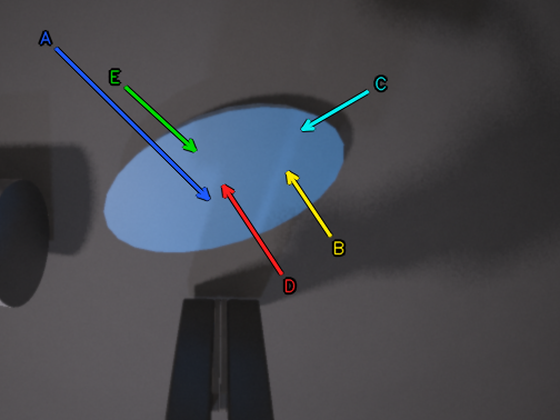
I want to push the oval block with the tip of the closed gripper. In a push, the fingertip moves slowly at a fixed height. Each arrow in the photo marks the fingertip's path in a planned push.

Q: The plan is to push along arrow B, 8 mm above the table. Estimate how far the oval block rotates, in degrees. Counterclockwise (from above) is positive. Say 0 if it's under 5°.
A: 22
